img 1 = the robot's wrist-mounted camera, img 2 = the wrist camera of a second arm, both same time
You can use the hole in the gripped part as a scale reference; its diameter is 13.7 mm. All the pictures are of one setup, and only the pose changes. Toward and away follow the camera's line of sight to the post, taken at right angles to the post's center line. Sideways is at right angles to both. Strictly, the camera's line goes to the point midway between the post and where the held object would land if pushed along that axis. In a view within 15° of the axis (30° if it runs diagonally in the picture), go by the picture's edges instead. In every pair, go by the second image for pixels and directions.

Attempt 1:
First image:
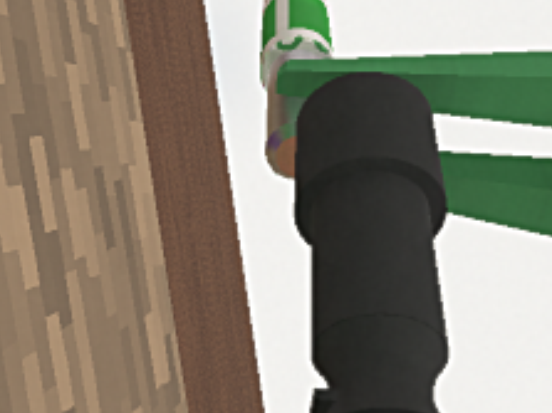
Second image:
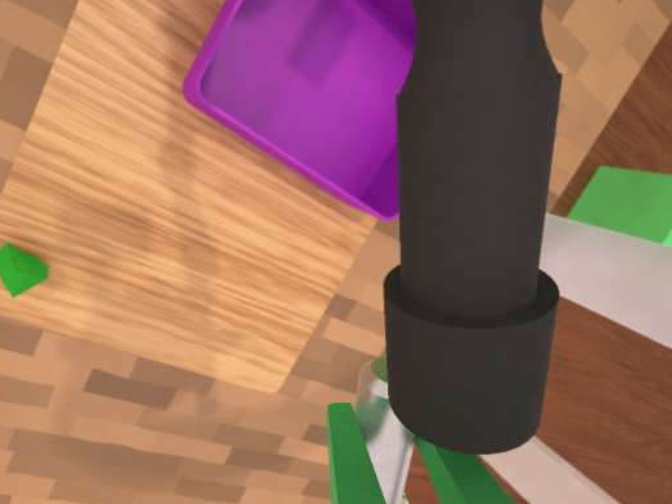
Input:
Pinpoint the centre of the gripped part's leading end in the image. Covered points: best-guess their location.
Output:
[459, 399]

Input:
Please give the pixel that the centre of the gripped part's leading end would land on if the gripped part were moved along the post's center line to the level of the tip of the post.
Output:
[457, 408]

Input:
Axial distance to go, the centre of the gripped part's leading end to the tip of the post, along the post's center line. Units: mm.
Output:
2.1 mm

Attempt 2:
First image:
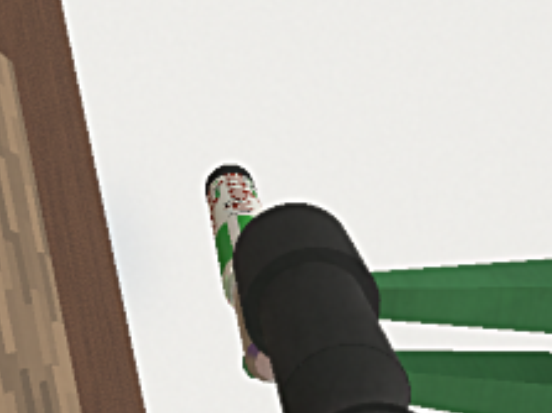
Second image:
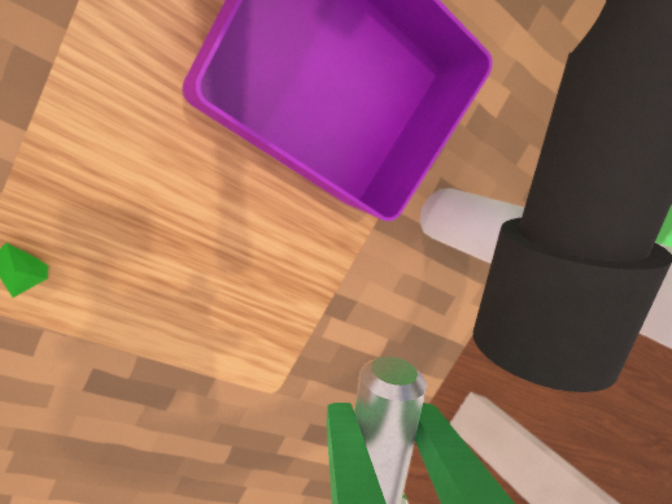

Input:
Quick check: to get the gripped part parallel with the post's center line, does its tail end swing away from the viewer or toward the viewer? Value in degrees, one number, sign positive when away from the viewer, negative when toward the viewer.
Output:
-0.6

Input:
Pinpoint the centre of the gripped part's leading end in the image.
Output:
[540, 350]

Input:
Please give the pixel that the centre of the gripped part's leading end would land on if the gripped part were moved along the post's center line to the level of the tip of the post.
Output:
[532, 371]

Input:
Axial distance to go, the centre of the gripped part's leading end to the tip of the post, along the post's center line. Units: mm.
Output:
5.1 mm
